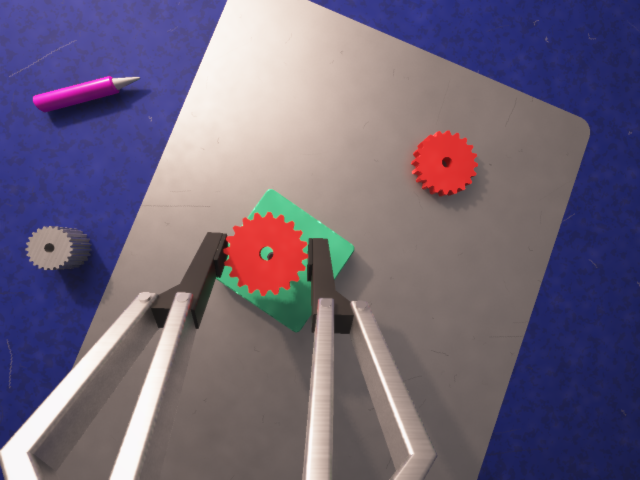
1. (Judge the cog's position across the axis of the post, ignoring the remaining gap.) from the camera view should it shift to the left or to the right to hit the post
to the right

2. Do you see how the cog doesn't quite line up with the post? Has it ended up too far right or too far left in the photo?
It's ended up too far left.

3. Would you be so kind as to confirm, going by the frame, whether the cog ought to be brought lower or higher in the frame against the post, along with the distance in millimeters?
Lower, 2 mm

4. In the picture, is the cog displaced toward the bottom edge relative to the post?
No

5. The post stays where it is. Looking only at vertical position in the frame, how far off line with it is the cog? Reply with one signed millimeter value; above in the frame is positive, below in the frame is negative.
+2 mm
